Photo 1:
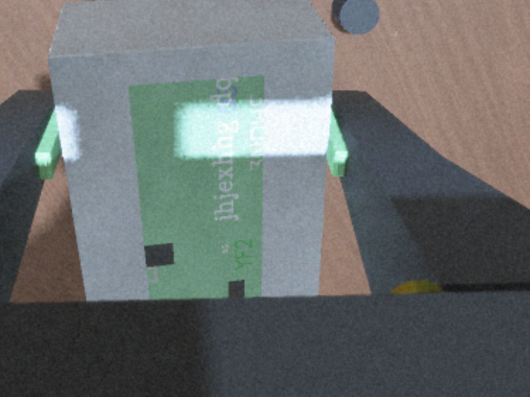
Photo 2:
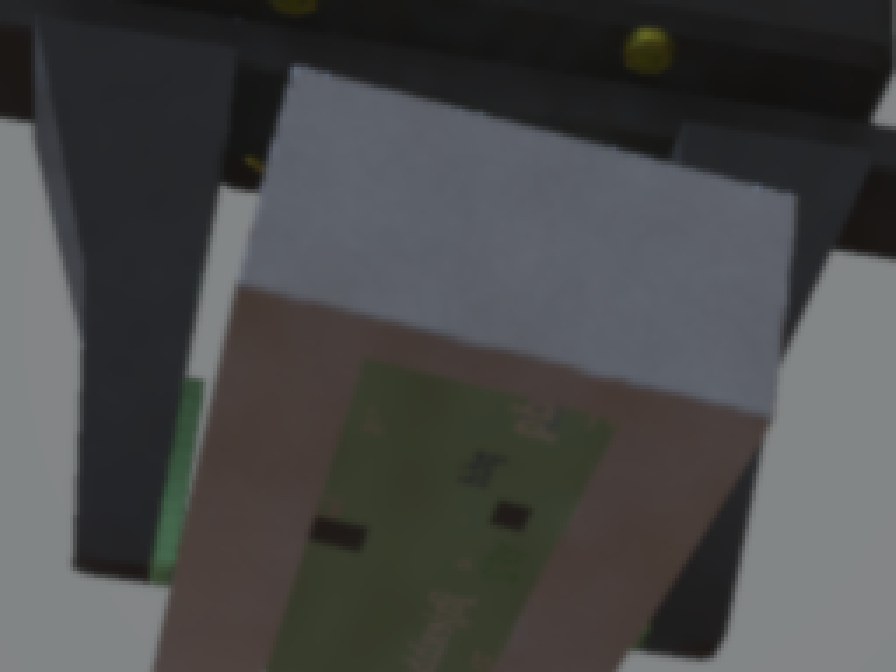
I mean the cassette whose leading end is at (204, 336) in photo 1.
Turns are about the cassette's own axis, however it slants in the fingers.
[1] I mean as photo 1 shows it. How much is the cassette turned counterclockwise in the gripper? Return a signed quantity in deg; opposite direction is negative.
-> +4.8
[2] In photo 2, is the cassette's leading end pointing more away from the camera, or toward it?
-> toward
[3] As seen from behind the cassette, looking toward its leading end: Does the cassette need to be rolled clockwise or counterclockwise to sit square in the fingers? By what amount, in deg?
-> 4.8° clockwise
